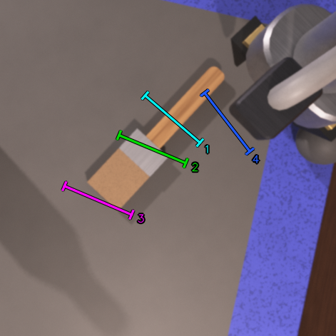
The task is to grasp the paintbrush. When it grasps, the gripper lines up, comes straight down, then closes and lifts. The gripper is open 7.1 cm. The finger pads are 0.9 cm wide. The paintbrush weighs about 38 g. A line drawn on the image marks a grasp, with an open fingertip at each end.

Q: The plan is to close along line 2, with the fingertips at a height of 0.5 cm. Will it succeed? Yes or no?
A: Yes
